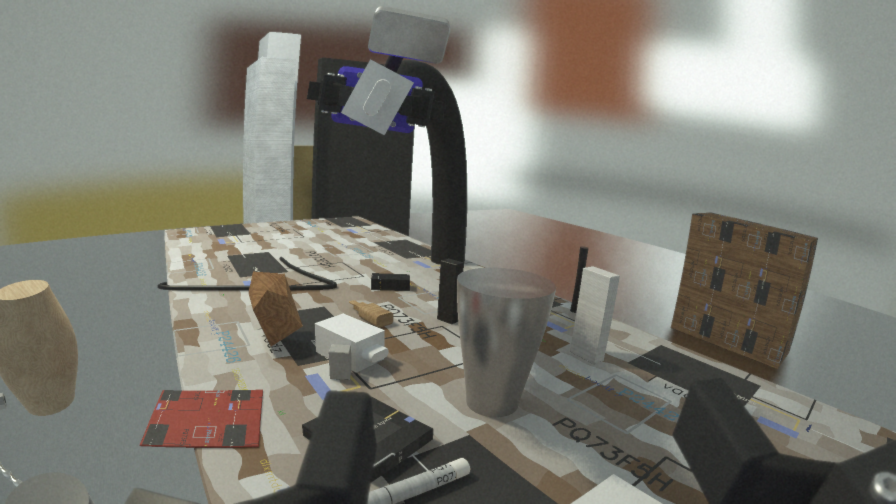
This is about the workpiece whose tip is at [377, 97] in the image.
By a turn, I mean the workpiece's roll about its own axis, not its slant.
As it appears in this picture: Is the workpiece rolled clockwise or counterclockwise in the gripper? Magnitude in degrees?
19° clockwise
